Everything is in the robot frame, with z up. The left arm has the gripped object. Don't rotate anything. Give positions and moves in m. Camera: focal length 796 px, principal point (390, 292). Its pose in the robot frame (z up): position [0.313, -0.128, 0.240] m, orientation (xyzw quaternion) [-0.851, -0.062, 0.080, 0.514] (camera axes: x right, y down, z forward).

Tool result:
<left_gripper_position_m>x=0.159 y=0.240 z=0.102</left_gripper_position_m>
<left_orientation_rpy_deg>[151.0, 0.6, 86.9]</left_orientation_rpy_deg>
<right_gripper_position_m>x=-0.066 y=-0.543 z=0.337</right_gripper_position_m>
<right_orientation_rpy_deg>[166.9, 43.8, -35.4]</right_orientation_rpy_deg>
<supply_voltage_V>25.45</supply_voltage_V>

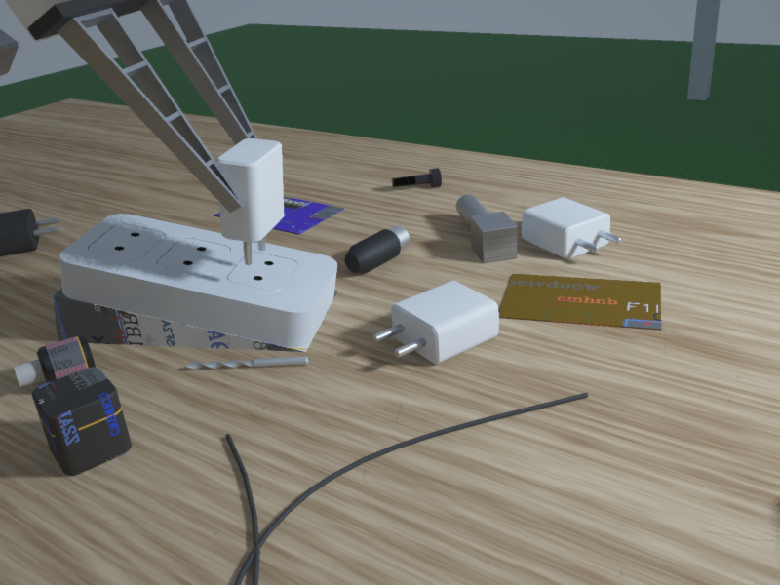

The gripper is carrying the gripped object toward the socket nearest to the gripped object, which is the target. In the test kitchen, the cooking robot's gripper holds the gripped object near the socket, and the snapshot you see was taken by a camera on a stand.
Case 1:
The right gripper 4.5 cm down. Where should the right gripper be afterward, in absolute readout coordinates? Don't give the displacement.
x=-0.066 y=-0.543 z=0.292
